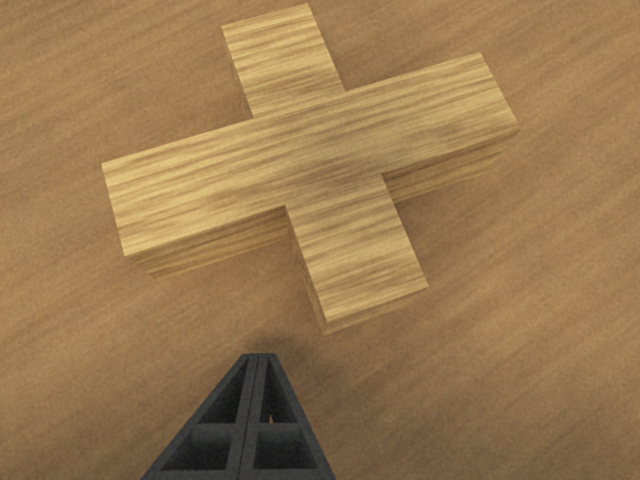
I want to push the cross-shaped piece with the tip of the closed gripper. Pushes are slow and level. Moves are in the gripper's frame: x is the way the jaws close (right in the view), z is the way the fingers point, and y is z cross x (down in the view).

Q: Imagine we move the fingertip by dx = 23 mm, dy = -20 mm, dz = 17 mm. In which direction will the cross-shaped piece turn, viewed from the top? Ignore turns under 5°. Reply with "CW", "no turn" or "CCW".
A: CCW

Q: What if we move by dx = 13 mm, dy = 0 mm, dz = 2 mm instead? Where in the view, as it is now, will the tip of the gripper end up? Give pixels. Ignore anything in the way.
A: [317, 375]
